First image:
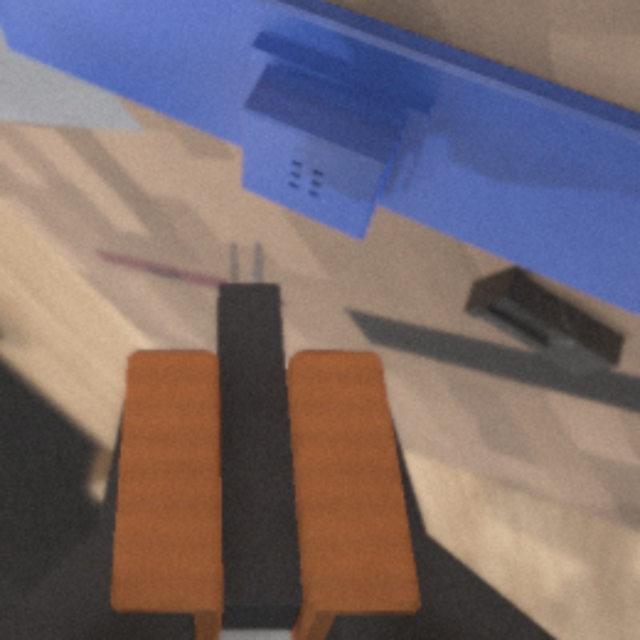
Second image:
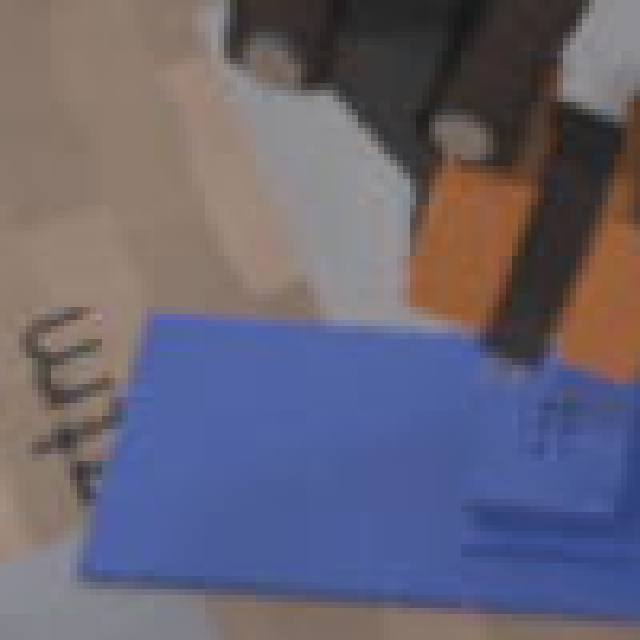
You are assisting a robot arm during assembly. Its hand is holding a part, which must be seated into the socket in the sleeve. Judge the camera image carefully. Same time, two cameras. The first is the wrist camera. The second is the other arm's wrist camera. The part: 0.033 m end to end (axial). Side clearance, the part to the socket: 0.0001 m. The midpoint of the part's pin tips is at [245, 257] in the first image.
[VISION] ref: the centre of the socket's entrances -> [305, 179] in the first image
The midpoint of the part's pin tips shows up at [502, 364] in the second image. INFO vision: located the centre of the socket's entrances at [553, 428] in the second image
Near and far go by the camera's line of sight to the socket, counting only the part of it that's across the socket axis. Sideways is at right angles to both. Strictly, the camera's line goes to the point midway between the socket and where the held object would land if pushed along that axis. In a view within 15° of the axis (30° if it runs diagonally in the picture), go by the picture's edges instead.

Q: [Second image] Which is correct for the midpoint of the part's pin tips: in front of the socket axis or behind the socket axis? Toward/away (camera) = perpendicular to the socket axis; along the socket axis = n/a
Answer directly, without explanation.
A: behind
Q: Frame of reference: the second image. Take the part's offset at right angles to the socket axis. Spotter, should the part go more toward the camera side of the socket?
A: Yes
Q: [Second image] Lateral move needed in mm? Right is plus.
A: 2 mm
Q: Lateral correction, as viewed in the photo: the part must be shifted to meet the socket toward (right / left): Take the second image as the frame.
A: Right
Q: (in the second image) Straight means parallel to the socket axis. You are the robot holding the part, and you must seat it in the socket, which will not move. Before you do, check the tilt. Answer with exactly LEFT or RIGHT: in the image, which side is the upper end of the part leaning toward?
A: RIGHT
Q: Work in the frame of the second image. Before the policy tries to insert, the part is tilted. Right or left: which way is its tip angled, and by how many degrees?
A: Left, 29 degrees
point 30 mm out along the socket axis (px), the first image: [181, 434]
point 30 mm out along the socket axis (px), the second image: [466, 257]
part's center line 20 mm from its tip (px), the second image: [550, 234]
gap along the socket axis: 11 mm
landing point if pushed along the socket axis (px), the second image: [534, 425]
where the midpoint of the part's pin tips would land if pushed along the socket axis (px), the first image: [288, 171]
